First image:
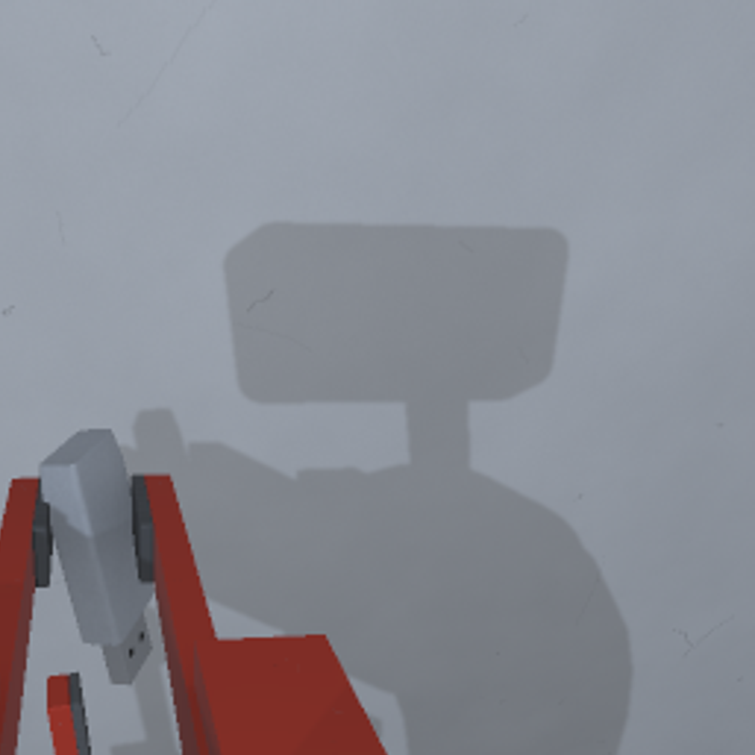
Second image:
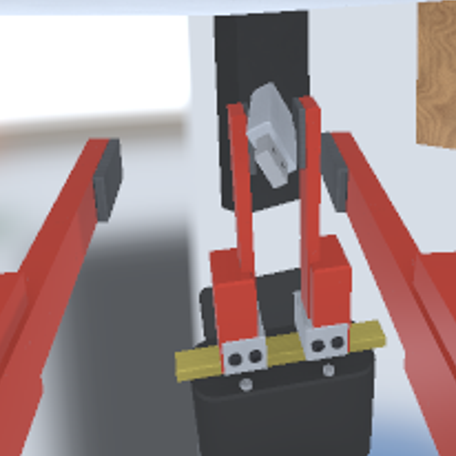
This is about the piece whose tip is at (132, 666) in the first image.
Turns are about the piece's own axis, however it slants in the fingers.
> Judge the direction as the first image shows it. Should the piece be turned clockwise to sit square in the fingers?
no

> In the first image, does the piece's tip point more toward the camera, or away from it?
away
